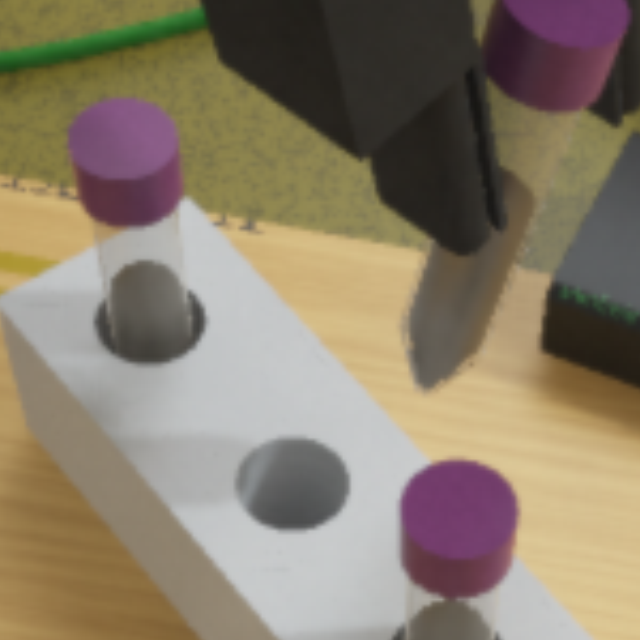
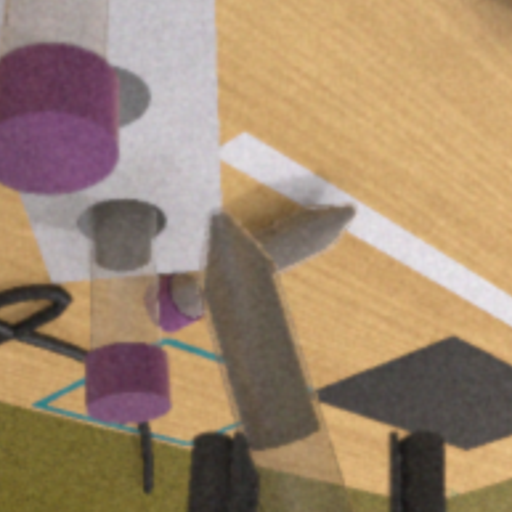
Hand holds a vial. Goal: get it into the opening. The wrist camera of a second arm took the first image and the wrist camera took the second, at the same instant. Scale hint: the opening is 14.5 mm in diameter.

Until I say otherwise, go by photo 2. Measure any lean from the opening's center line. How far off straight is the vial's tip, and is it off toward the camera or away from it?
5.1°, toward the camera

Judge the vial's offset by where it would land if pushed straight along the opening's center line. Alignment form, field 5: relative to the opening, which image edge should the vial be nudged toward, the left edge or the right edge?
Left edge

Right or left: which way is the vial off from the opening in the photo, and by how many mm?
Right, 15.6 mm

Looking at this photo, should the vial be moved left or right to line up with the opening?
It should be moved left.

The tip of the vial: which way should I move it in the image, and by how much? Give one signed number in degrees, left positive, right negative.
-10.9°

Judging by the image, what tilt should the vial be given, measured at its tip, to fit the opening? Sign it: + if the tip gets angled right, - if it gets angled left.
10.9°

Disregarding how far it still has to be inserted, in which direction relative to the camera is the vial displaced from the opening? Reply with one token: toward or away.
away

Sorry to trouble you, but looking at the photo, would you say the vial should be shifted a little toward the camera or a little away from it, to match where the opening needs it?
toward

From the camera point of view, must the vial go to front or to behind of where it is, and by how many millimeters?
To front, 5.9 mm
